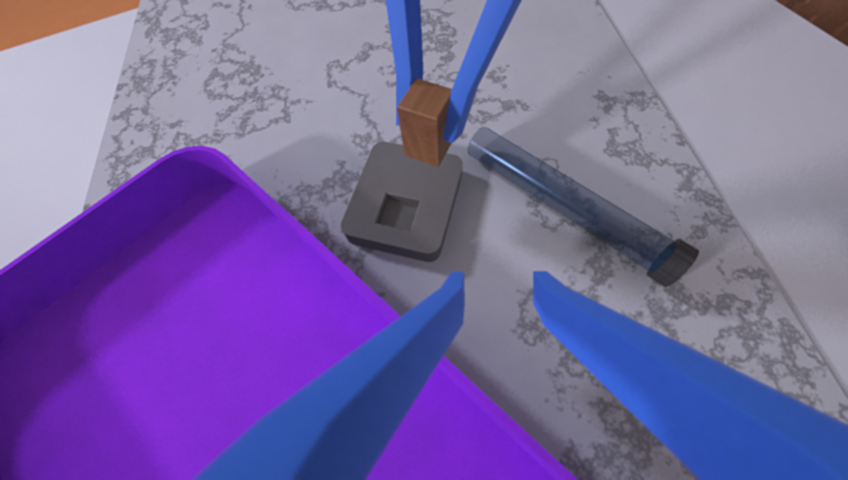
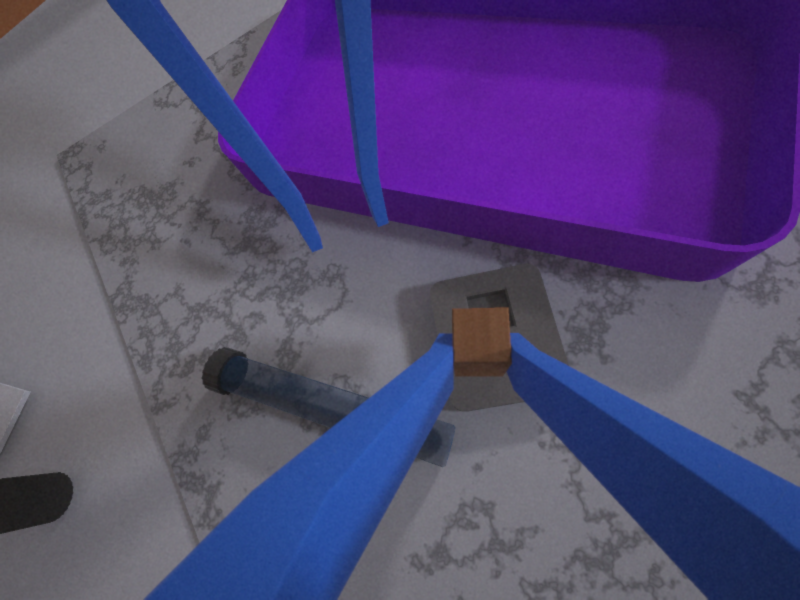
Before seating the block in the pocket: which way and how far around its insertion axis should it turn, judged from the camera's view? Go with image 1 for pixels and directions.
counterclockwise 10°
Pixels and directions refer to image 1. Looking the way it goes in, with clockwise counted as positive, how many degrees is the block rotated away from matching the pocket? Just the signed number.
+10
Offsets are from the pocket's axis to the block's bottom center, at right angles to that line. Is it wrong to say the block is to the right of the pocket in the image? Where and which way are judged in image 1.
No
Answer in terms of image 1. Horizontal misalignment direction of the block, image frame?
right
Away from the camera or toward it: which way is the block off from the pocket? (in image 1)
away
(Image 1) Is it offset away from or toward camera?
Away
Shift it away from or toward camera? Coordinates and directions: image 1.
Toward
